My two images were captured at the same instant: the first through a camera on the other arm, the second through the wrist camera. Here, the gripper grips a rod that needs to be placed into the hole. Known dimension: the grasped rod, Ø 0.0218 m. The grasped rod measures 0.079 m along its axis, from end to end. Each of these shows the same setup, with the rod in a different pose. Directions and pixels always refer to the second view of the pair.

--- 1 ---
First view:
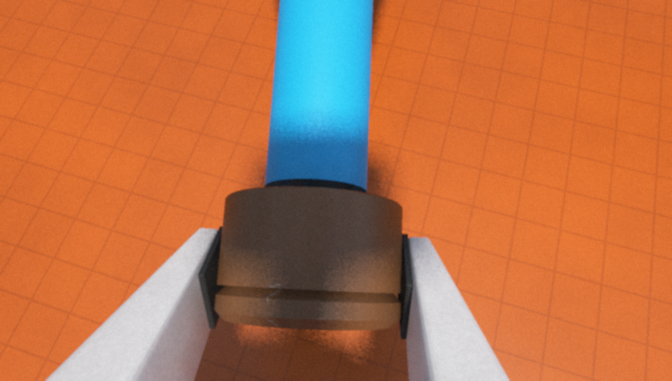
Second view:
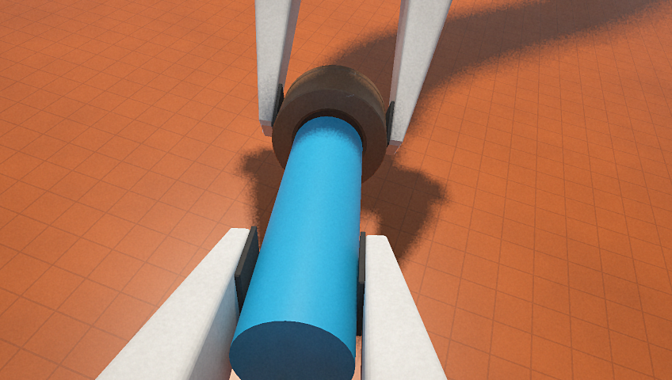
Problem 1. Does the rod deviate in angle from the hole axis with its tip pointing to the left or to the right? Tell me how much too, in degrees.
0°
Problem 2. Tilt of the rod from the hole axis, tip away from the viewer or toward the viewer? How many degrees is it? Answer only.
0°
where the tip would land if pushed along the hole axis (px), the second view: (328, 143)
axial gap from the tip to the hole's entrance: 3.1 mm

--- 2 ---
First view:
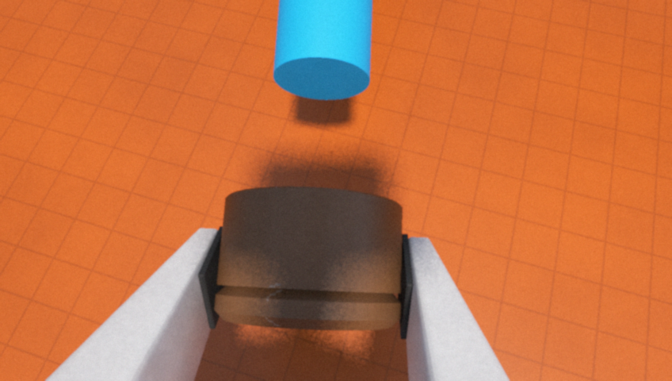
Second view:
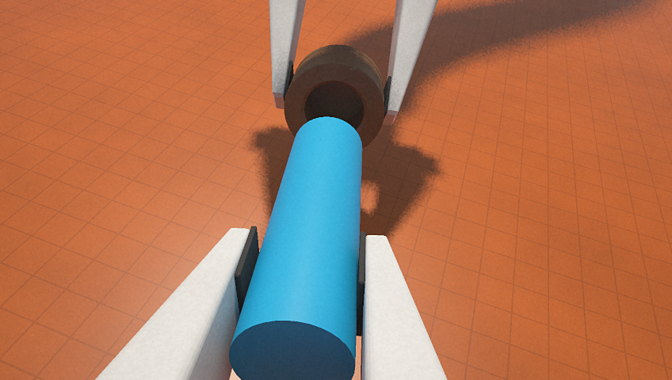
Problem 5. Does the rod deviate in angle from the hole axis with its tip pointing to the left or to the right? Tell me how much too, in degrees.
0°
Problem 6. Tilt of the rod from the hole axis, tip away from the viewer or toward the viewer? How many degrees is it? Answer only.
0°
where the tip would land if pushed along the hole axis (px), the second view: (333, 112)
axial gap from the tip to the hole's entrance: 28.5 mm
